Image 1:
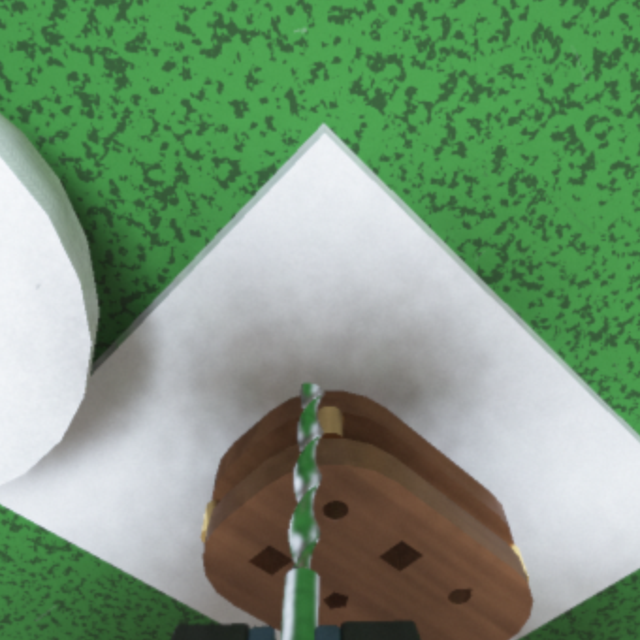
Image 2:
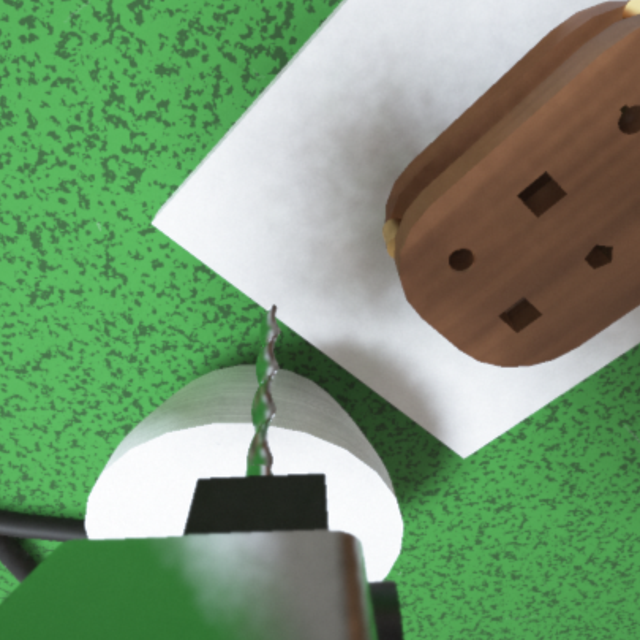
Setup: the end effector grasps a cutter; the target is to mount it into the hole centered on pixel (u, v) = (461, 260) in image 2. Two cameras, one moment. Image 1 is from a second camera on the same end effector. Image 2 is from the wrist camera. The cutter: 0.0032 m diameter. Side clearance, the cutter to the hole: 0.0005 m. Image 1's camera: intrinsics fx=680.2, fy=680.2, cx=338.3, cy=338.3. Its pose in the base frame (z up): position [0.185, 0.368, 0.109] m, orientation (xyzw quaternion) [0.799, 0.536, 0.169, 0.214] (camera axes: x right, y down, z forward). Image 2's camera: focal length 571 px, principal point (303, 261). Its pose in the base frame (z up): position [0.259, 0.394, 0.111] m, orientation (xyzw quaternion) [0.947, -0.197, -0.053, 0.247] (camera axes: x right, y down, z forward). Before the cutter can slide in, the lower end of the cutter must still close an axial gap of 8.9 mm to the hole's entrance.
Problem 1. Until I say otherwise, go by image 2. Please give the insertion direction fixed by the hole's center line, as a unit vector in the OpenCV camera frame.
[0.00, -0.49, 0.87]
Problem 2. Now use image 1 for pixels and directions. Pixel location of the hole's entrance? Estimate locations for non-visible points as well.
(335, 511)
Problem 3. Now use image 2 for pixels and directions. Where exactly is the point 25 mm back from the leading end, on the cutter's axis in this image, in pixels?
(262, 434)
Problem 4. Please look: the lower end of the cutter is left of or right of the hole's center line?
Left
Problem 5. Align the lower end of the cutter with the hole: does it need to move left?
No
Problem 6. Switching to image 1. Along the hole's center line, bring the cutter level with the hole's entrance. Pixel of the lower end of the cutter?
(312, 352)
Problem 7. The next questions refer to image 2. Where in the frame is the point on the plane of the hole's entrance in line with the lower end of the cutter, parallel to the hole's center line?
(274, 282)
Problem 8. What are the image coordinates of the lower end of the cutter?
(271, 312)
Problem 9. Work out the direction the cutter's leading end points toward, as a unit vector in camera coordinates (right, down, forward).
[0.00, -0.52, 0.85]
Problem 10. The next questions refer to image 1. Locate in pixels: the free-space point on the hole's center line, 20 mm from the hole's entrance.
(340, 614)
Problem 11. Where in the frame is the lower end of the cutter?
(312, 388)
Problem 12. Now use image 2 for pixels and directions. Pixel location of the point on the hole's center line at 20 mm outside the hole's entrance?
(496, 331)
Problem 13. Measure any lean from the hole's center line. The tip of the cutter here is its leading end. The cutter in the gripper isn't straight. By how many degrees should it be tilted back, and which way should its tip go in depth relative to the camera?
2.3°, tip away from the camera
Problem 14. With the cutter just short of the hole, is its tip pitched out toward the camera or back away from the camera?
Out toward the camera
